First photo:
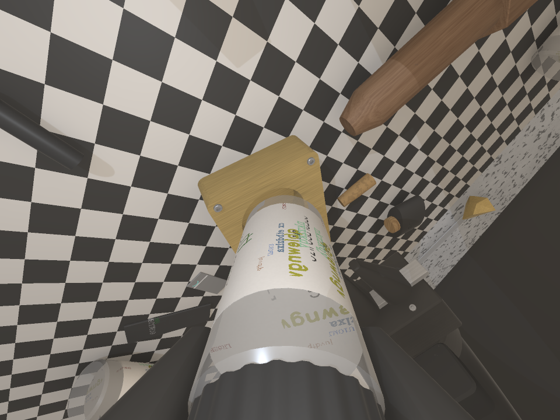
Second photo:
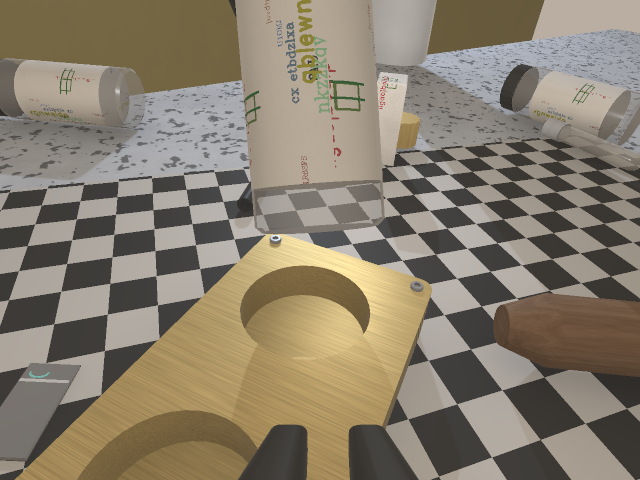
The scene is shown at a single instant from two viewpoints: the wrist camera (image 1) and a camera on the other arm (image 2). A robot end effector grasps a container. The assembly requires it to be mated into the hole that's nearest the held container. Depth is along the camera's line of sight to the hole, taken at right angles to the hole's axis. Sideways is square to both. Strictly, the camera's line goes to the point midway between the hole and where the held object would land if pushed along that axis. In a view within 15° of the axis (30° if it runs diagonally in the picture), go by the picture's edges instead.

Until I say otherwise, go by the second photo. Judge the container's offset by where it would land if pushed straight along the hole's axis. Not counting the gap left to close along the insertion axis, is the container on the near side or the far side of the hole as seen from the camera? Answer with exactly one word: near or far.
far

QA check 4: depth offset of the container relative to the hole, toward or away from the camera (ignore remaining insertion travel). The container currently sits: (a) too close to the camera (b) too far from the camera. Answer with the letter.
b

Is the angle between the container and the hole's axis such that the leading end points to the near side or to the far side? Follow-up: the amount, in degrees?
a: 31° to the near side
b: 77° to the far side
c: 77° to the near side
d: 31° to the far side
a

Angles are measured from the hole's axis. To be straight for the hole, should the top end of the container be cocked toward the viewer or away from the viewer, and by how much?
Toward the viewer, 31°

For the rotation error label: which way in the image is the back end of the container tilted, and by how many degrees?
Left, 8°

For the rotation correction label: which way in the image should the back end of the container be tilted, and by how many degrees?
Right, 8°
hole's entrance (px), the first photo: (274,217)
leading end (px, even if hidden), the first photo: (284,231)
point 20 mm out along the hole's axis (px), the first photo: (288,237)
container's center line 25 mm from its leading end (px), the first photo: (285,255)
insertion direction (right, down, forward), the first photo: [-0.43, -0.60, 0.68]
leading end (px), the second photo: (320,228)
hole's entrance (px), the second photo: (305,306)
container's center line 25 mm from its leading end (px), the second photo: (314,150)
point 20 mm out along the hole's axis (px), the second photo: (307,260)
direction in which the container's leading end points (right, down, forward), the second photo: [0.07, 0.99, 0.09]
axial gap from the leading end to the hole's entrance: 24.3 mm
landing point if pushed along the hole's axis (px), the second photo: (316,283)
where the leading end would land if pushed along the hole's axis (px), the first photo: (267,205)

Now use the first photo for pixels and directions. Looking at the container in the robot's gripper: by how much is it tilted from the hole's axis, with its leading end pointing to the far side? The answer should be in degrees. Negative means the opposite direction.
+29

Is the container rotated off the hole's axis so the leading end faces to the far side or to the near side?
far side
